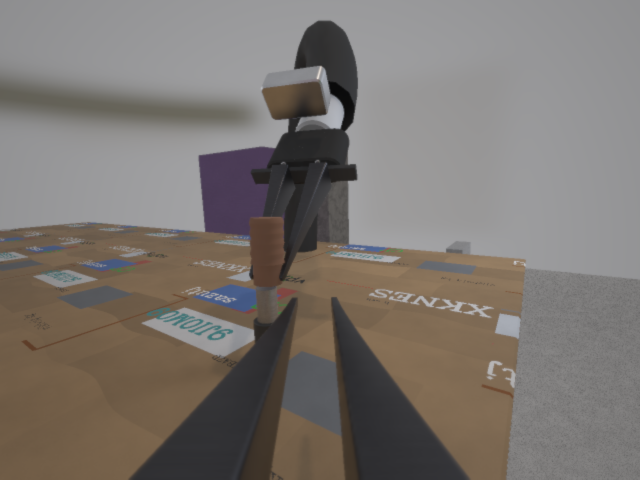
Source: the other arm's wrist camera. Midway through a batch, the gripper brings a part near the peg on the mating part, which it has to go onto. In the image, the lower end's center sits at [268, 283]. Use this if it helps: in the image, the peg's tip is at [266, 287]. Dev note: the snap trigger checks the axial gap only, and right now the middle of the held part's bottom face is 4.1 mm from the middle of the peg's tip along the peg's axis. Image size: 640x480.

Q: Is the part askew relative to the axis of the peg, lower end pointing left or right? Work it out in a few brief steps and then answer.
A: Lower end at [268, 283]
30 mm back along its center line: [267, 243]
If it were straight, that would be at [265, 243]
The difference has a component of 1.3 px right
At about 1.4 px/mm, that's 1.3 / 1.4 = 0.9 mm
Its back end leans asin(0.9 / 30) = 2° that way, so its lower end points left
Final answer: Left

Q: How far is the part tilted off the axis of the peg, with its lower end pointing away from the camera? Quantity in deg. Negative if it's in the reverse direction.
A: -3
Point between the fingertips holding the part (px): [266, 278]
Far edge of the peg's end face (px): [266, 284]
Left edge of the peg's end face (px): [255, 288]
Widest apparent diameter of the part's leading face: 29 px
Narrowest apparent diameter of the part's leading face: 7 px
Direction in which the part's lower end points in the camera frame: [0.01, 0.99, 0.11]
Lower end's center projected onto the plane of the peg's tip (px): [268, 288]
